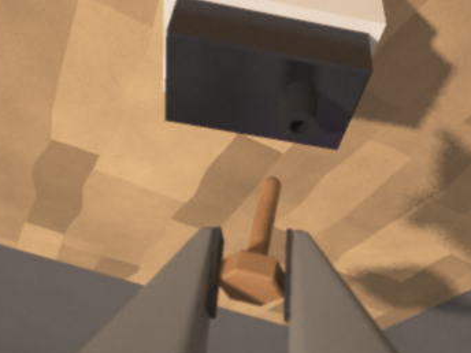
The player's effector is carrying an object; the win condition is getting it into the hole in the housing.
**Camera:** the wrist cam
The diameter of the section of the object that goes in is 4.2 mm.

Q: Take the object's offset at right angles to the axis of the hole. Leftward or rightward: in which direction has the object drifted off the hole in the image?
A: Leftward
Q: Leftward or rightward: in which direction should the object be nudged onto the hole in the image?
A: Rightward
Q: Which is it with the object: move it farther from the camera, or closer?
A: Move it farther from the camera, 0.9 mm.
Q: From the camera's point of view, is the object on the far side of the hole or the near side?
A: The near side
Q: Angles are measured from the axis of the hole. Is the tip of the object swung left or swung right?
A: It's swung right.
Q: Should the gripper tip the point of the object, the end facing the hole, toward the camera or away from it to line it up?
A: Toward the camera
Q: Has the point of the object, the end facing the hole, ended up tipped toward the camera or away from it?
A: Away from it
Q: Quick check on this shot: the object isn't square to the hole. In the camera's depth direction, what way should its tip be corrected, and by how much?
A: Toward the camera, 2.2°
